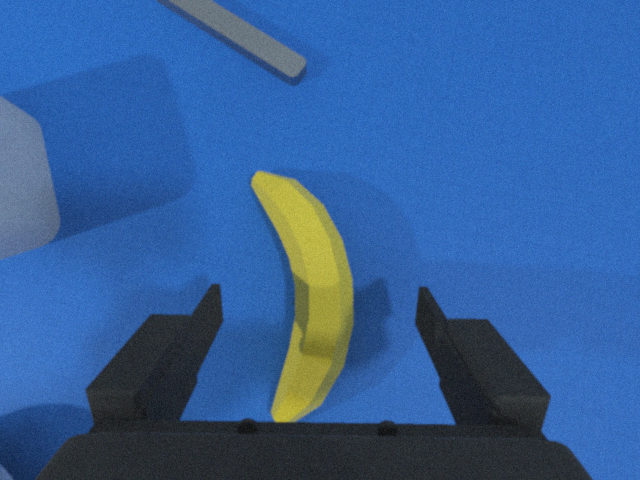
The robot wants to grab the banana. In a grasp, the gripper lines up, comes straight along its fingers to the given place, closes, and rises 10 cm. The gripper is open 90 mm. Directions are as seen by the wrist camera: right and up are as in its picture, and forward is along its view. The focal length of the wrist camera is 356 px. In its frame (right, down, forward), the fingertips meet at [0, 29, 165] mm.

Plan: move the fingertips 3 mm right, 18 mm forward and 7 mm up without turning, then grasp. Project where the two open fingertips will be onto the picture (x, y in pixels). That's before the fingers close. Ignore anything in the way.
[237, 281] and [412, 284]

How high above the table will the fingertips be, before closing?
9 mm

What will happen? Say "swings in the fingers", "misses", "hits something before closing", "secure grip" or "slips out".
secure grip

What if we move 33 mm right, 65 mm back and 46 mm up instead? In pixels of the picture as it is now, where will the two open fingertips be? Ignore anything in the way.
[277, 178] and [595, 182]
